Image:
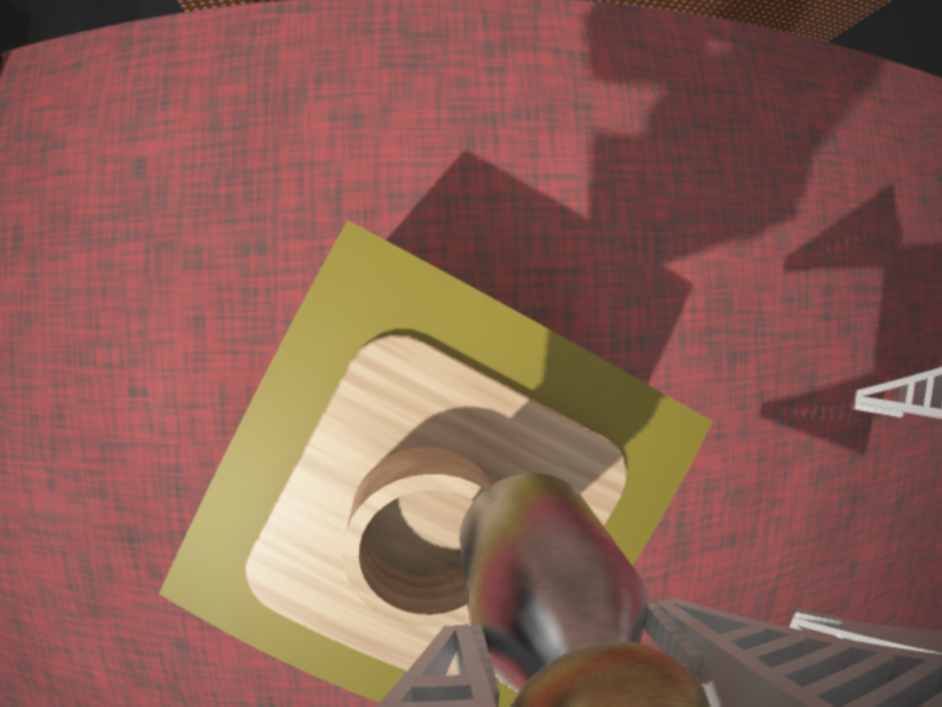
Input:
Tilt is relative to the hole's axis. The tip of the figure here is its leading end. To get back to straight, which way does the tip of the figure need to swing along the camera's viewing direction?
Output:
Away from the camera

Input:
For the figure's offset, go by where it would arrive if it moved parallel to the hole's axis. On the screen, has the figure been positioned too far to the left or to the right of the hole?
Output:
It has been positioned too far to the right.

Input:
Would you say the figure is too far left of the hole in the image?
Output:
No

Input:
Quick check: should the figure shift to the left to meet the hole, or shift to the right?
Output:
It should shift to the left.

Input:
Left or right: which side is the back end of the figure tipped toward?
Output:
Left

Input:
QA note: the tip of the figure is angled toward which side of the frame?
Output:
Right

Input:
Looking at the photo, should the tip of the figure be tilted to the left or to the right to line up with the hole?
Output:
To the left.
